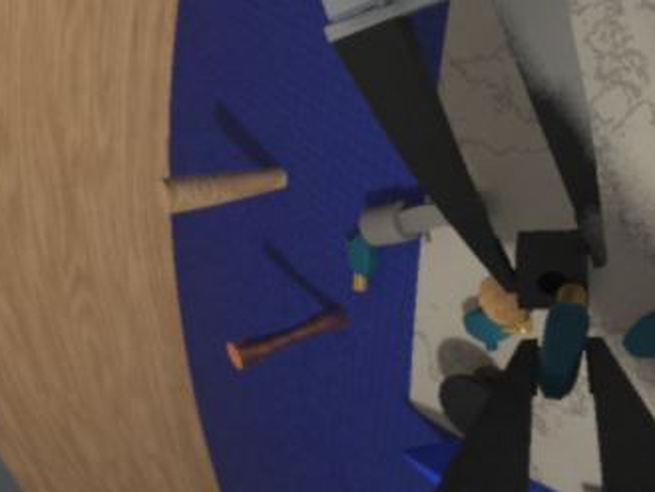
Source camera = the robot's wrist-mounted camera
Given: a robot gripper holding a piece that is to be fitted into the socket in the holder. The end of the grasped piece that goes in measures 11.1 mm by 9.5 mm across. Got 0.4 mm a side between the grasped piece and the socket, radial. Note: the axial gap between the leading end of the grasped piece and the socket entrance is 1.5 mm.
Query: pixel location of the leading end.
(572, 293)
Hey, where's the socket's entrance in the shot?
(552, 283)
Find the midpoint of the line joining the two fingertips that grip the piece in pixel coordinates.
(561, 342)
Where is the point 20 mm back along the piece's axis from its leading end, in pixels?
(566, 325)
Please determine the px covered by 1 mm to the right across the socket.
2.8
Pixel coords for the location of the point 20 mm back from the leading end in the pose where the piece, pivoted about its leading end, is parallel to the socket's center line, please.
(574, 323)
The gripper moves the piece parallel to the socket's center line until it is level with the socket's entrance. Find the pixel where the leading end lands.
(571, 291)
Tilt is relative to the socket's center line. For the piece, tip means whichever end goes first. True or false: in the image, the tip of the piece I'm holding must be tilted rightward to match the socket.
False
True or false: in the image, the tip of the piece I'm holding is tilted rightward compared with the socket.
True
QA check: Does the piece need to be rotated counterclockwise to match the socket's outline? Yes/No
Yes
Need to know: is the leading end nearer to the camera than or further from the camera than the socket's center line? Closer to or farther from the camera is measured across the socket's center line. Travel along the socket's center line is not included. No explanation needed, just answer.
further
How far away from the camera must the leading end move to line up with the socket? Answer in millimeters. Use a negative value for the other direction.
-3.7
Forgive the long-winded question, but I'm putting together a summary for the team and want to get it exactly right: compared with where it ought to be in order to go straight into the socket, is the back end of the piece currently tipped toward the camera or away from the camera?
Away
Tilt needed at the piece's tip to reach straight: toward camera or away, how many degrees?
Away, 3°
